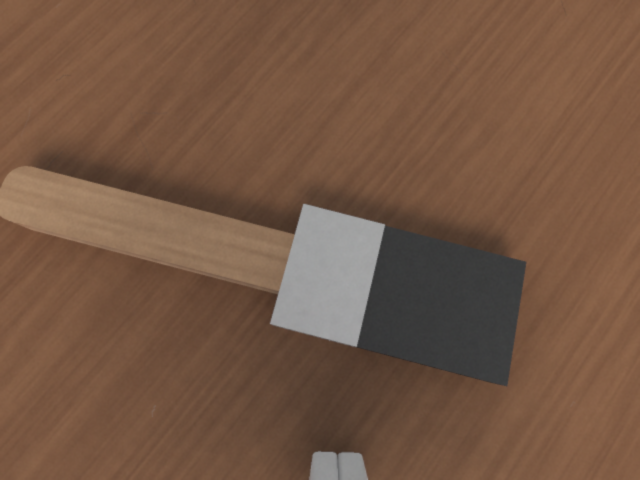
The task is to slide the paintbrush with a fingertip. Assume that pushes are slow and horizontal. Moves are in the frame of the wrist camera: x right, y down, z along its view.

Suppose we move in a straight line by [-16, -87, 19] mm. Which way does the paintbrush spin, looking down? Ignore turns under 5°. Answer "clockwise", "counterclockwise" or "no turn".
counterclockwise
